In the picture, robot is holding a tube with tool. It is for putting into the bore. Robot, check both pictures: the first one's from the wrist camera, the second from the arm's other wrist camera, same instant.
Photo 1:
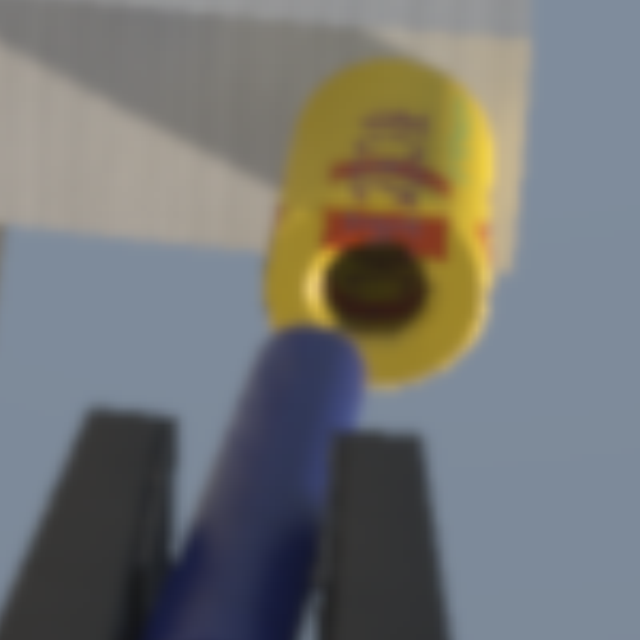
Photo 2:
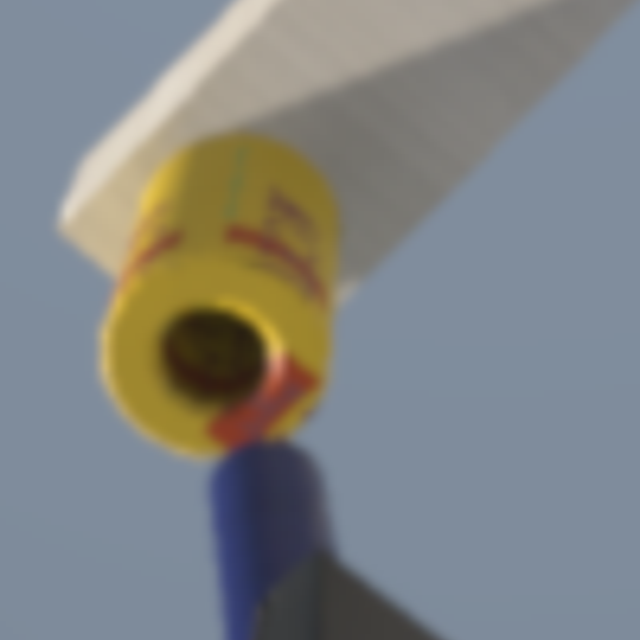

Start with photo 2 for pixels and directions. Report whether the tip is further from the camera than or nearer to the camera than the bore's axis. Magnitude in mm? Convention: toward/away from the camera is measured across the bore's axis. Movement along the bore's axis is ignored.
Nearer, 0.9 mm
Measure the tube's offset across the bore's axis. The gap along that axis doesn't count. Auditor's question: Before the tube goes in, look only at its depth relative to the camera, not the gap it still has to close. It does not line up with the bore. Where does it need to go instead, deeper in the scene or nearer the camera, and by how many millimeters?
Deeper in the scene, 0.9 mm
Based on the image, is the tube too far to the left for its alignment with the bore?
No
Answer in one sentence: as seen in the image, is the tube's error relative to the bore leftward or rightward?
Its error is rightward.
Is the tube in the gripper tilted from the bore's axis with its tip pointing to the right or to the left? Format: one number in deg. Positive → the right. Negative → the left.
-8
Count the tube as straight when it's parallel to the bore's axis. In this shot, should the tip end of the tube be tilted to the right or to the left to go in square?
It should be tilted to the right.
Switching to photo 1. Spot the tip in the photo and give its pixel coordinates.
[309, 376]
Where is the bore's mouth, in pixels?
[373, 292]
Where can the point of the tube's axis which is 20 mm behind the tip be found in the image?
[276, 478]
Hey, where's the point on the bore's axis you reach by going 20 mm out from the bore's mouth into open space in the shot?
[358, 409]
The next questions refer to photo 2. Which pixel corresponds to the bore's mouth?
[215, 360]
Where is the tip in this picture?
[266, 487]
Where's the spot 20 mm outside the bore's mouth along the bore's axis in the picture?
[194, 470]
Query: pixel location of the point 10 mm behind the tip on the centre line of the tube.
[277, 561]
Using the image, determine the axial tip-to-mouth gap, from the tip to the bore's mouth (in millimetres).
22.7 mm
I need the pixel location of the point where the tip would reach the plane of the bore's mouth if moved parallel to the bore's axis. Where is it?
[282, 361]
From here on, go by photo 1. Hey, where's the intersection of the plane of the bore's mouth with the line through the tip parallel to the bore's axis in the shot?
[331, 246]
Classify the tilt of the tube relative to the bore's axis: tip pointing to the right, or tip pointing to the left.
Right
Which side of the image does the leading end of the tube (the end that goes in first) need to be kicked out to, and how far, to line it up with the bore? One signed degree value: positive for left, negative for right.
2°
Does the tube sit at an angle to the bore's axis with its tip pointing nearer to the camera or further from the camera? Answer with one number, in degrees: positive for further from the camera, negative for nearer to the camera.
8
